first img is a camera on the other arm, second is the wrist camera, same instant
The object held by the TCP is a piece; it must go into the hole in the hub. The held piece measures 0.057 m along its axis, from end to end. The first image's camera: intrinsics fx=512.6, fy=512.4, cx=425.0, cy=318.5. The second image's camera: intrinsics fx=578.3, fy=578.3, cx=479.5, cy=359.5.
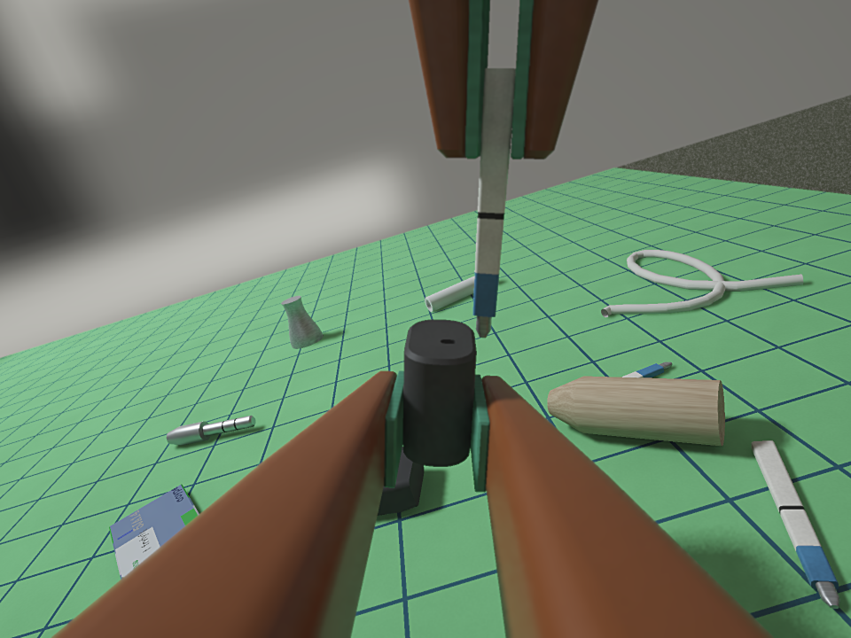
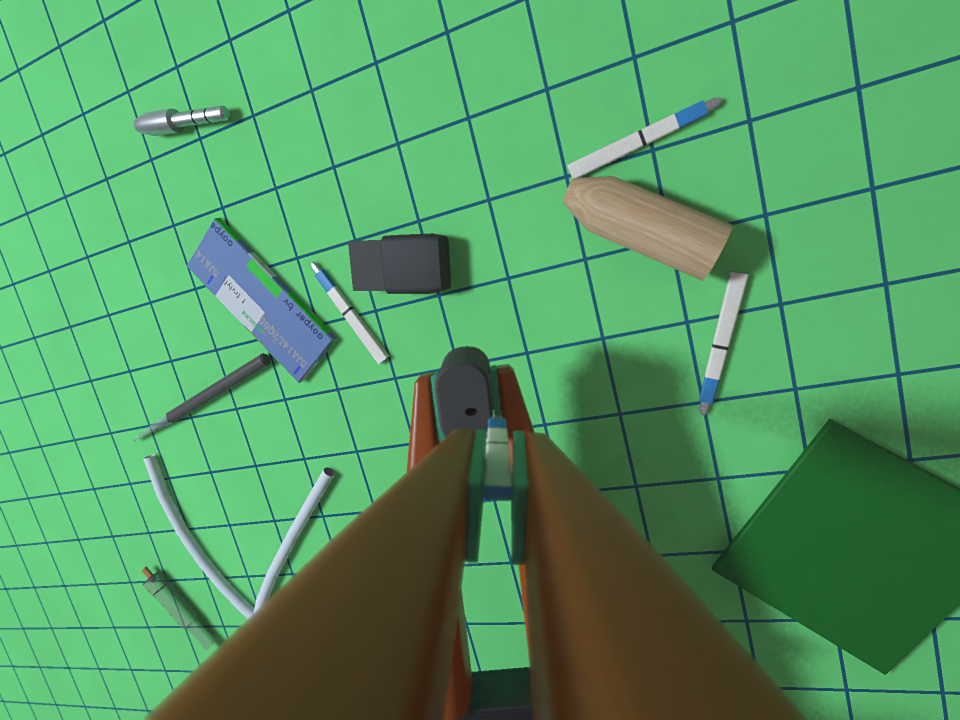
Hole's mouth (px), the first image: [448, 341]
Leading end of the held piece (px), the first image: [482, 337]
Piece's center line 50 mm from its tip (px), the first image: [498, 107]
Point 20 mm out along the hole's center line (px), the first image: [452, 260]
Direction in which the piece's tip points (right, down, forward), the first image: [-0.03, 0.94, 0.34]
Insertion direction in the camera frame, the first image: [-0.03, 0.94, 0.35]
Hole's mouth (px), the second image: [471, 411]
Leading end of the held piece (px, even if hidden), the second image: [497, 417]
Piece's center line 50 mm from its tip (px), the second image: [497, 480]
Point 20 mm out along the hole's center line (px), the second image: [468, 432]
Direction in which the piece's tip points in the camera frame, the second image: [0.03, -0.18, 0.98]
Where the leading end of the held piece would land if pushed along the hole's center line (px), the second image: [497, 415]
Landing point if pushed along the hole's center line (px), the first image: [482, 346]
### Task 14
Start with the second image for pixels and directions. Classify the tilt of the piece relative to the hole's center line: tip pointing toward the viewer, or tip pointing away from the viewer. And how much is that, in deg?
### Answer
Away, 1°
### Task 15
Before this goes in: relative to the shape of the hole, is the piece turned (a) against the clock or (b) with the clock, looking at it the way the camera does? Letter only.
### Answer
b
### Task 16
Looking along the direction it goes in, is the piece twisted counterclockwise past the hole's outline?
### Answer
No.
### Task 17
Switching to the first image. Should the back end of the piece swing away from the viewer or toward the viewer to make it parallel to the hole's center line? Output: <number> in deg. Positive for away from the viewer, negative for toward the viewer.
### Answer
-1
